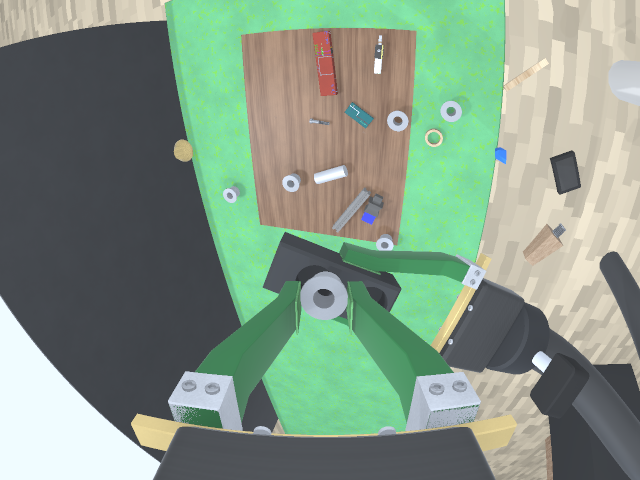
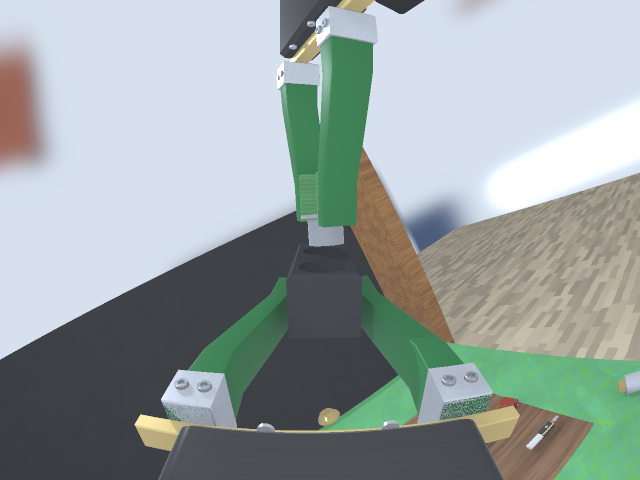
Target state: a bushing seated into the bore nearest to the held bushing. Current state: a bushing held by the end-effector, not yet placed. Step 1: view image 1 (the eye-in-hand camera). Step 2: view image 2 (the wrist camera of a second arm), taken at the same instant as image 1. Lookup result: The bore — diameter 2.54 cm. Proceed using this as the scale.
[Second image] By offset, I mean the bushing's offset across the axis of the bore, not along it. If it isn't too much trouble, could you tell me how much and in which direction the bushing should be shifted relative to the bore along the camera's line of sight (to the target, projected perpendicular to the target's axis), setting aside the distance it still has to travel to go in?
7.1 mm away from the camera

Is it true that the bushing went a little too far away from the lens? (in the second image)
No

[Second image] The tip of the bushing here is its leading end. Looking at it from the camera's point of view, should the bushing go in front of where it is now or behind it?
behind

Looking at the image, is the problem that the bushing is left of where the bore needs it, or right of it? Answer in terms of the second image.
It's right of it.

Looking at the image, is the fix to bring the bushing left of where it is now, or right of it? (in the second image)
The fix is to bring it left.

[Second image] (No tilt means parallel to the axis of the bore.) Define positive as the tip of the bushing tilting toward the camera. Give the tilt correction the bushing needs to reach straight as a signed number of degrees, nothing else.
-5
